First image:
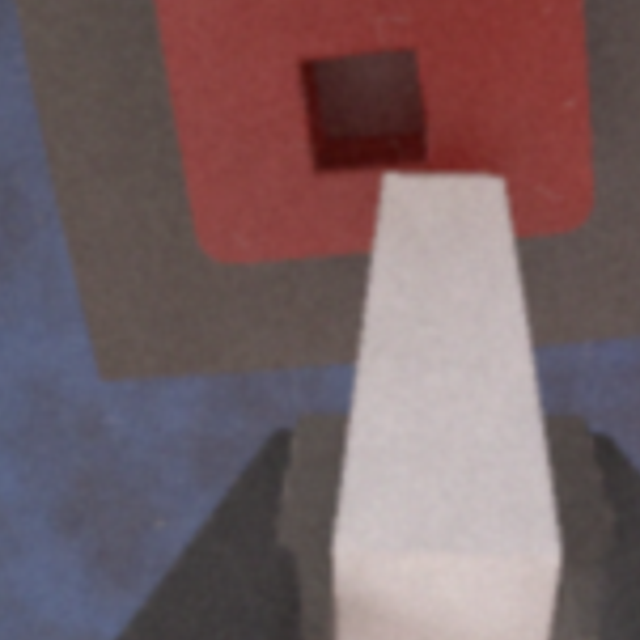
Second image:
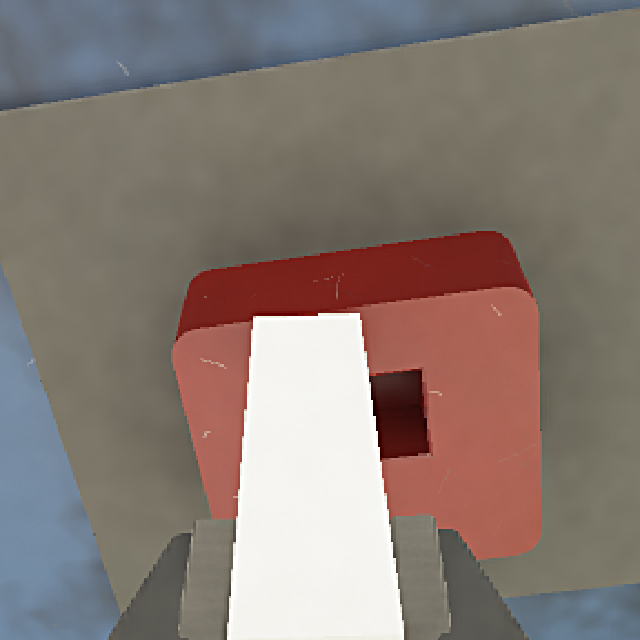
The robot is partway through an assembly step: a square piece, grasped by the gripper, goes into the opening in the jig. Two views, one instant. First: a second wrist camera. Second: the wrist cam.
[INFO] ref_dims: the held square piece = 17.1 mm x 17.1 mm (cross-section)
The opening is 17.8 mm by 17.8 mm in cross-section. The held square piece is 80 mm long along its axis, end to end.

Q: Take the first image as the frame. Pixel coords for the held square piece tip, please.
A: (442, 229)

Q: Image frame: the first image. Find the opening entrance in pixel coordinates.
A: (364, 112)

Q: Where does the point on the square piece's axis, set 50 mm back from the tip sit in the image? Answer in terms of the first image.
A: (443, 423)

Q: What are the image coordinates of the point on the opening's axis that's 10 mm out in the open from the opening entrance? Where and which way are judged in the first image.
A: (360, 130)

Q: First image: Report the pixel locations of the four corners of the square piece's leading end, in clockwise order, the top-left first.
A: (384, 174), (502, 177), (496, 282), (384, 279)

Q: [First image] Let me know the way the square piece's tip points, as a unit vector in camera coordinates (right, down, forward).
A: [0.04, -0.41, 0.91]

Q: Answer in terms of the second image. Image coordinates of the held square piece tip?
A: (308, 363)

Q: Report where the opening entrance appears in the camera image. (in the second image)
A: (376, 420)

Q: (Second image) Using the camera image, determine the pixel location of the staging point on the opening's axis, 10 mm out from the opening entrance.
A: (379, 450)

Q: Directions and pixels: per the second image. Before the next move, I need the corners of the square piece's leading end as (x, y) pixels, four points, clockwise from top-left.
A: (253, 317), (359, 313), (359, 407), (259, 411)

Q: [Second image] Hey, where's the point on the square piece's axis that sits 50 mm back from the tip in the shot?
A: (313, 534)

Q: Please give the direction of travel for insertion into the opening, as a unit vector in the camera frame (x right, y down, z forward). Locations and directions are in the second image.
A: [0.02, -0.58, 0.81]

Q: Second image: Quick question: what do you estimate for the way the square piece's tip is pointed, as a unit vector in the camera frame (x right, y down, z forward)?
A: [0.00, -0.54, 0.84]

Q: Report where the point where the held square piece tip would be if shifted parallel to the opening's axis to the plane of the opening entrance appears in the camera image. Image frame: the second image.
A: (308, 343)

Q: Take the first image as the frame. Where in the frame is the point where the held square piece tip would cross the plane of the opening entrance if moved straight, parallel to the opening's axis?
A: (440, 212)

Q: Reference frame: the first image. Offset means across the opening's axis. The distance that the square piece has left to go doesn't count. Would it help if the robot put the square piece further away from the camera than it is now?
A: No

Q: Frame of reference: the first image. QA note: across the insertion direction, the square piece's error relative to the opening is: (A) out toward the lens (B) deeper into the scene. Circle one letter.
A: B

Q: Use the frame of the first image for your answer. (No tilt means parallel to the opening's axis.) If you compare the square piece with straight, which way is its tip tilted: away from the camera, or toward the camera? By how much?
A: Toward the camera, 2.8 degrees

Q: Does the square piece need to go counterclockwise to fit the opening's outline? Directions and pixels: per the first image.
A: Yes

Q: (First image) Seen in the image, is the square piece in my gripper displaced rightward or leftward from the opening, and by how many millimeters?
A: Rightward, 12 mm

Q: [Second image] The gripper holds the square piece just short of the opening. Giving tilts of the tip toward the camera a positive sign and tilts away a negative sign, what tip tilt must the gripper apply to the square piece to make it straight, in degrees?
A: +2.7°
